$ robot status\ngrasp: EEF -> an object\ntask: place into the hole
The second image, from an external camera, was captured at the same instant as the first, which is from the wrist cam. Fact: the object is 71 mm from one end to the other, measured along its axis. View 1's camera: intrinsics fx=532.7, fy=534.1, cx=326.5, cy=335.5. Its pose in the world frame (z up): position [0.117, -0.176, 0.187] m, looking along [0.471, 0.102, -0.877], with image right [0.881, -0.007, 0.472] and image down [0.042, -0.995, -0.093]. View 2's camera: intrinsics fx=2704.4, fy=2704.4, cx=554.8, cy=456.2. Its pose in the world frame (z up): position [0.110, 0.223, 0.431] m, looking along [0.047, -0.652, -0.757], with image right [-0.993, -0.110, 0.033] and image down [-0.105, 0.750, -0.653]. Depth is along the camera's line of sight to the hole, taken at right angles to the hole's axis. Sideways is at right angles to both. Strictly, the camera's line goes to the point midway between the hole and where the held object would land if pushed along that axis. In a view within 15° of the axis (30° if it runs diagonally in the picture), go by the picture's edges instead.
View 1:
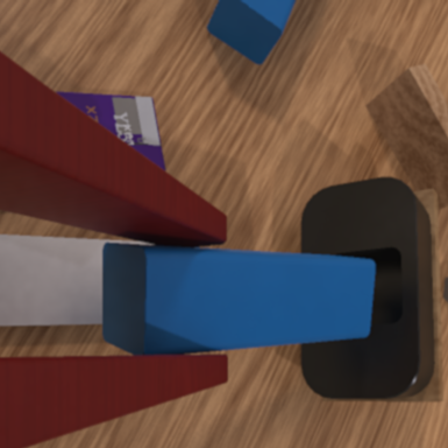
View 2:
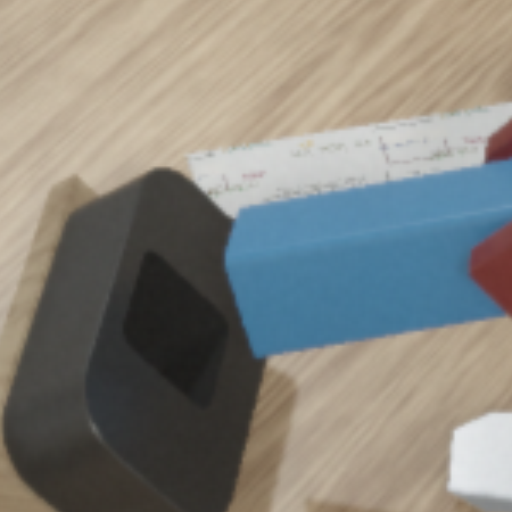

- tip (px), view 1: [345, 295]
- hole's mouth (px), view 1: [365, 287]
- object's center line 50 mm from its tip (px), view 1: [204, 296]
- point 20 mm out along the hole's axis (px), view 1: [343, 276]
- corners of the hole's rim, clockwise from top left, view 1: [330, 254], [401, 245], [402, 322], [330, 327]
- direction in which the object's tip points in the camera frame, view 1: [0.73, -0.06, 0.68]
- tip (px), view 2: [248, 282]
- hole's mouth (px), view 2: [177, 329]
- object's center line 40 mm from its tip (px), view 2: [443, 248]
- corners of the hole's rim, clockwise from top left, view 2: [147, 243], [232, 322], [207, 416], [119, 337]
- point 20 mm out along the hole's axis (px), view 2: [251, 294]
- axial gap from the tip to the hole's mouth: 17.1 mm
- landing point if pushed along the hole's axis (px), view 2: [185, 312]
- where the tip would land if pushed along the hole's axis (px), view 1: [363, 303]

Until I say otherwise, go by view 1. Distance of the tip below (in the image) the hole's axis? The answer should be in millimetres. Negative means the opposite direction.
5.1

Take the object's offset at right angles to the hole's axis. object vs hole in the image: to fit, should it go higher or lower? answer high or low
high

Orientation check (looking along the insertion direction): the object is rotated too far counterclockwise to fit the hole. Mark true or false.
False

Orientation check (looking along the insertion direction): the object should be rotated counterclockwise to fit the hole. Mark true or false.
True

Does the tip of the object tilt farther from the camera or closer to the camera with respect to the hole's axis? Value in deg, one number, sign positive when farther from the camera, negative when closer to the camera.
-18

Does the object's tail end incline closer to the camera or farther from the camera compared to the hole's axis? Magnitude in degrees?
farther, 18°

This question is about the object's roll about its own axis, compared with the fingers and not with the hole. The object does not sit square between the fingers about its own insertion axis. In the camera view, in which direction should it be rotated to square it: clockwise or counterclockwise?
Counterclockwise

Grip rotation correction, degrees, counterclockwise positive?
+12°

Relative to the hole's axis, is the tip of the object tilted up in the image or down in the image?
up

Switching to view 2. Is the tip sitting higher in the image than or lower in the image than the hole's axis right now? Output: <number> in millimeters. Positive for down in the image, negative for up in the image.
-2.5

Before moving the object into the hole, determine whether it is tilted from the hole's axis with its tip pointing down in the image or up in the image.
up

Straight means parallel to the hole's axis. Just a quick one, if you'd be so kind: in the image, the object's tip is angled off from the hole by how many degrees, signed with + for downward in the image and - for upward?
-15°
